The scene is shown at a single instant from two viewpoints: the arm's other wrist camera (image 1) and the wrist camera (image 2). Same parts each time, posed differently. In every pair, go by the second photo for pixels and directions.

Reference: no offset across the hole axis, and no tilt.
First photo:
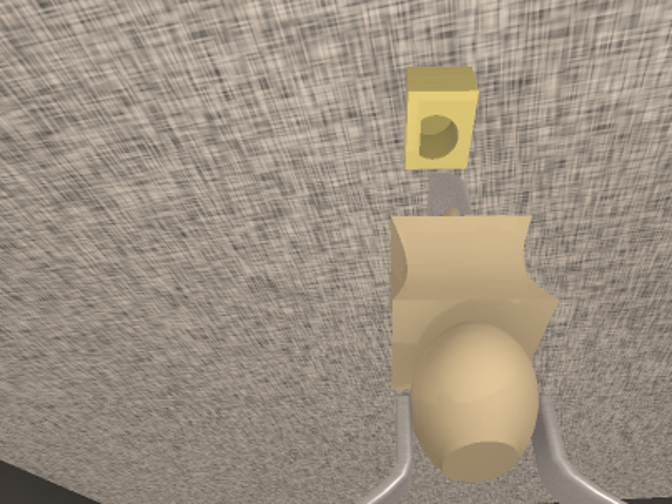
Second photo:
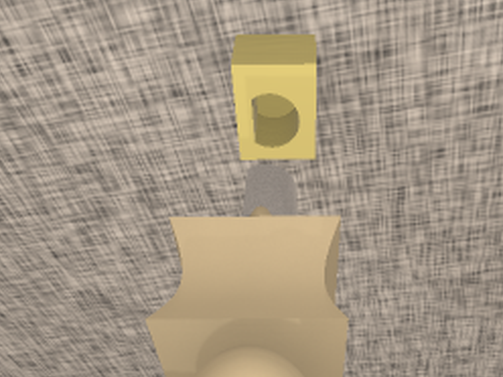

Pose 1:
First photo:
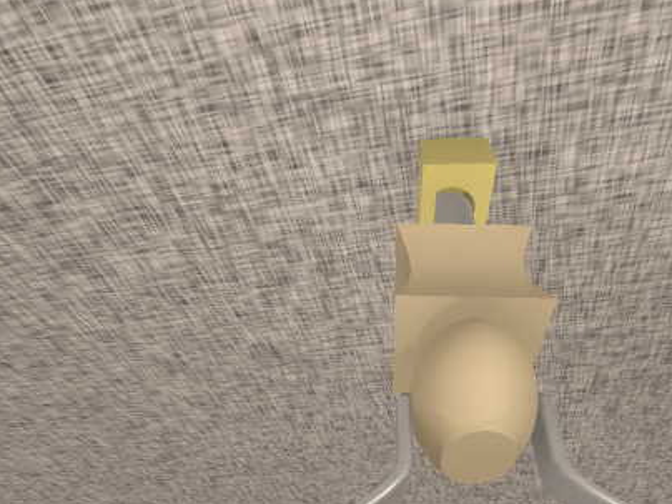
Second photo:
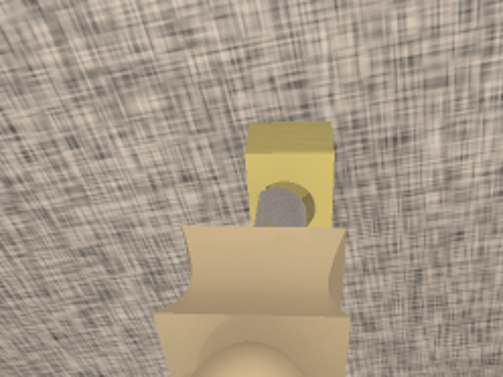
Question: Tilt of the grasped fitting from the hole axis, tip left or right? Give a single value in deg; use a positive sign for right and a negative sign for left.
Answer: 2

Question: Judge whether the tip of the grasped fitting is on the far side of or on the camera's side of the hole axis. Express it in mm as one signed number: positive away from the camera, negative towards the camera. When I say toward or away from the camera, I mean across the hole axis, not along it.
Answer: -4

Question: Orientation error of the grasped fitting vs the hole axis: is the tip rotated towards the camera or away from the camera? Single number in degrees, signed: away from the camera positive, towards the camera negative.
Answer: 0
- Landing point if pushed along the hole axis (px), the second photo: (278, 198)
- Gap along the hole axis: 9 mm

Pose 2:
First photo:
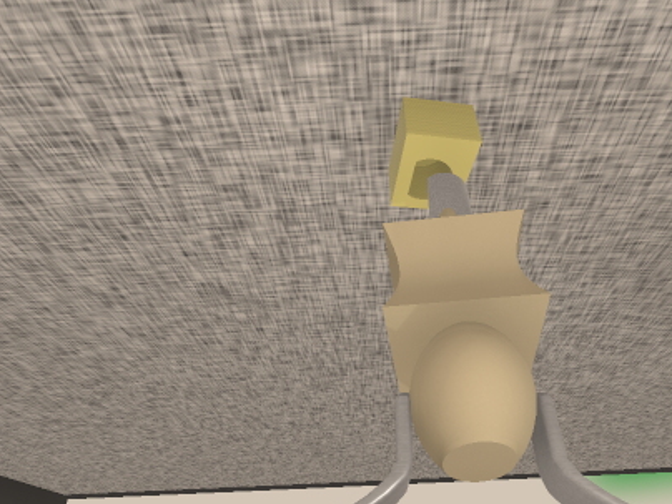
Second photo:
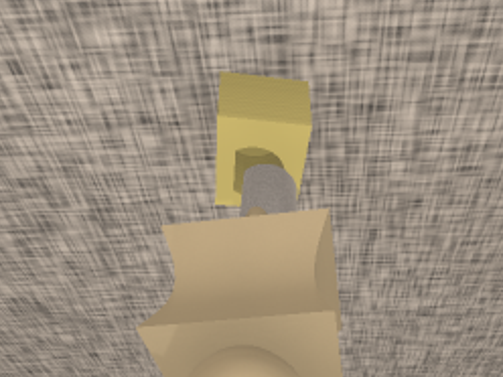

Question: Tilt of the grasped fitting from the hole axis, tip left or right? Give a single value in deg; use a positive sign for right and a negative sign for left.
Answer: 3

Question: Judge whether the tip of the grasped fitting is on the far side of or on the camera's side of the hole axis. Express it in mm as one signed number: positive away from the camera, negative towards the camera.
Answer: -4

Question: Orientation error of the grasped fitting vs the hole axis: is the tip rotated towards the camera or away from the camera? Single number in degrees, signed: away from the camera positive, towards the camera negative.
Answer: 6
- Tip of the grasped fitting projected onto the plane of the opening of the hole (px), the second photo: (266, 163)
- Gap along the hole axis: 12 mm
